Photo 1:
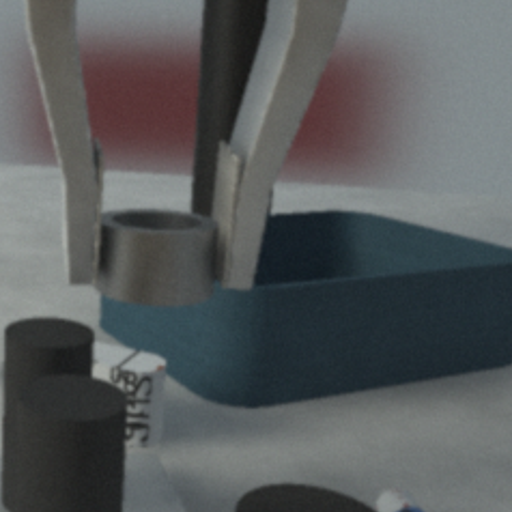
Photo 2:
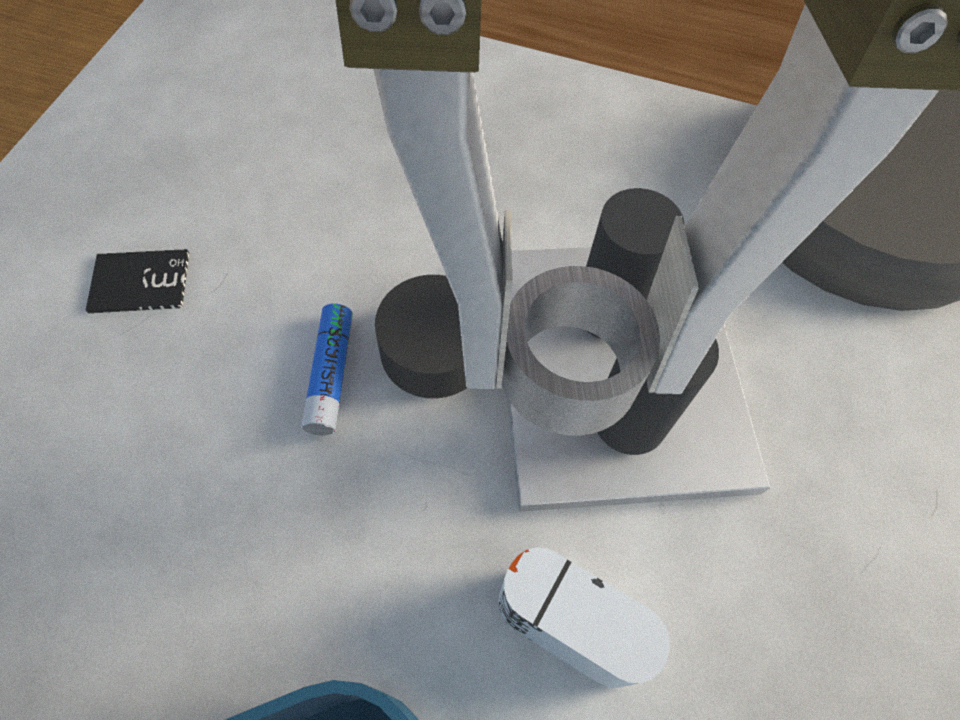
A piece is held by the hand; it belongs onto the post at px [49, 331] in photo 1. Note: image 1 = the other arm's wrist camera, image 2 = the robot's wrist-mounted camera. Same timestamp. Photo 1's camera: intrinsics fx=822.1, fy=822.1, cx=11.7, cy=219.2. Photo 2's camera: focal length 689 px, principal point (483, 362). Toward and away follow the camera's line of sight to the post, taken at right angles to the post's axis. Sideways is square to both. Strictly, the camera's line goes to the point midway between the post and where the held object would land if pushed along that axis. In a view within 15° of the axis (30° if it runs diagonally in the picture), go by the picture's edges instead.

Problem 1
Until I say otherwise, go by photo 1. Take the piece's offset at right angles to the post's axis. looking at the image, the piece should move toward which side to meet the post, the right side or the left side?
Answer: the left side
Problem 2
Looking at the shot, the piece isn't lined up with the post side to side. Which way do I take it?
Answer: Left
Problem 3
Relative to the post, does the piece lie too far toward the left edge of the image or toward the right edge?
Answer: It lies too far toward the right edge.
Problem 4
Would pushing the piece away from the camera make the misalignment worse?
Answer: Yes
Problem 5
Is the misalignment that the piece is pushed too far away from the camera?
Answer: Yes
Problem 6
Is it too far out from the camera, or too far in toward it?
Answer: Too far out from the camera, 15.4 mm.
